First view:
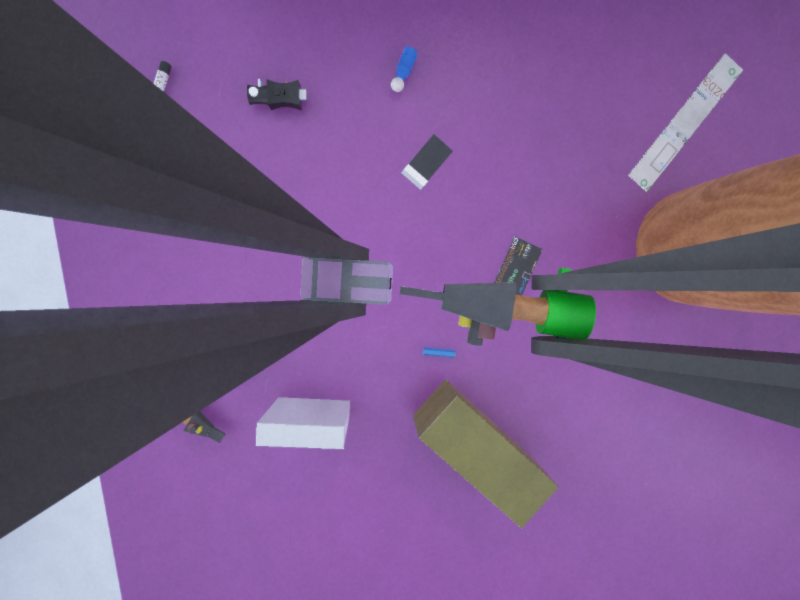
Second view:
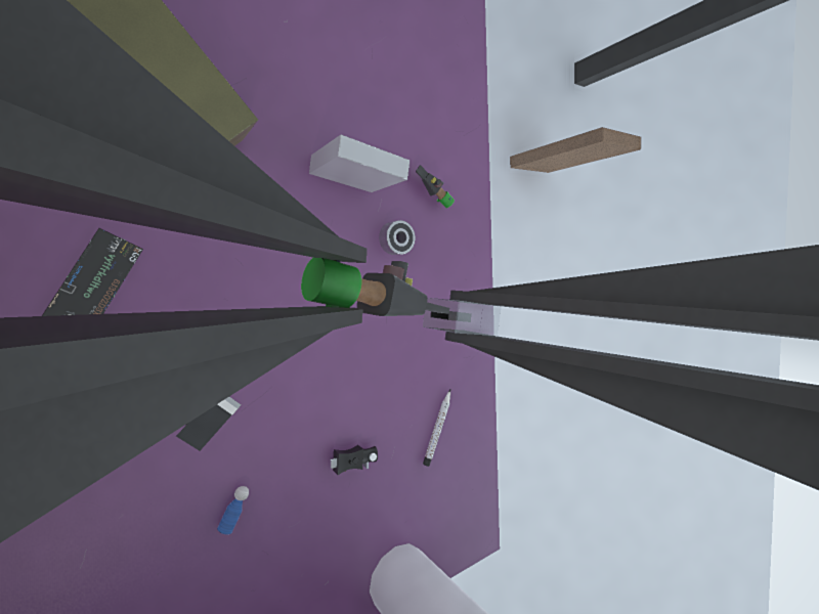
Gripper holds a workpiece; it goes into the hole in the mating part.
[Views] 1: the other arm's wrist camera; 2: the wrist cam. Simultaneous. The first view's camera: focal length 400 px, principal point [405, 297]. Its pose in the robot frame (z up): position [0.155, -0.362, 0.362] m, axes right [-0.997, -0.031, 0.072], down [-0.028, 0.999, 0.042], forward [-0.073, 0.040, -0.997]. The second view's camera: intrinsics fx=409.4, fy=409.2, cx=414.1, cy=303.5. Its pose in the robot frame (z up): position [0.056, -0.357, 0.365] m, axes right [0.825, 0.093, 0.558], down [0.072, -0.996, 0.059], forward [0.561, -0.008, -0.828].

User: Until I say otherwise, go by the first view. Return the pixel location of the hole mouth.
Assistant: [390, 283]
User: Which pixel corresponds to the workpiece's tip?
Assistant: [401, 290]
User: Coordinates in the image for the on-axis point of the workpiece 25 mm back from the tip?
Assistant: [487, 303]
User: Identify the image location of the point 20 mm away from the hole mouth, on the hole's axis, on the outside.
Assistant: [457, 287]
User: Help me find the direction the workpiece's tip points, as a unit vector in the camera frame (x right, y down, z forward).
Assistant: [-0.99, -0.15, 0.06]
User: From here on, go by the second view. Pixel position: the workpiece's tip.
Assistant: [441, 310]
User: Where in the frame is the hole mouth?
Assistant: [439, 314]
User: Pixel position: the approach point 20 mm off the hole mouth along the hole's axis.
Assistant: [397, 309]
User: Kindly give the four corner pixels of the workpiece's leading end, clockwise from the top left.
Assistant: [433, 306], [449, 308], [448, 313], [432, 311]
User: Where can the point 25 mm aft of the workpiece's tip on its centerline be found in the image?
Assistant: [388, 297]
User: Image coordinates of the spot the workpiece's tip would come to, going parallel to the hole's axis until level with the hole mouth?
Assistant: [447, 310]
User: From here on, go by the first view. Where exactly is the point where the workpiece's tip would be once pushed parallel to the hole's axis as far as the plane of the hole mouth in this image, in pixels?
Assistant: [389, 289]
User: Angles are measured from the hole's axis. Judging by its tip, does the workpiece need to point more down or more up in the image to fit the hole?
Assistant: down
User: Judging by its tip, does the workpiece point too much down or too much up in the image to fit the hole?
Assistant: up
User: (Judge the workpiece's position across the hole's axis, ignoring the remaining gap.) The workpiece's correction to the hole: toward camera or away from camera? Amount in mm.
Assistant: Away from camera, 4 mm.
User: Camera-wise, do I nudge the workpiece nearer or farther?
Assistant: farther
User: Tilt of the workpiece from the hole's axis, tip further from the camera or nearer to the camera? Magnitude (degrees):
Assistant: further, 2 deg
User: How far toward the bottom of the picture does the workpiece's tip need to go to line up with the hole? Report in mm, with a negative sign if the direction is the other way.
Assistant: -2
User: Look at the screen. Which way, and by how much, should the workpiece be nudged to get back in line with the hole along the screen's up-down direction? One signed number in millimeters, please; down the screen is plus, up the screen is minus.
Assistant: -2 mm
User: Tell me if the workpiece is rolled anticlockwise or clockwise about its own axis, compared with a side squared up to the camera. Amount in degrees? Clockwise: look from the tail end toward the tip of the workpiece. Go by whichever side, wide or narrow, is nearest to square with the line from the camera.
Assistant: anticlockwise, 1 deg
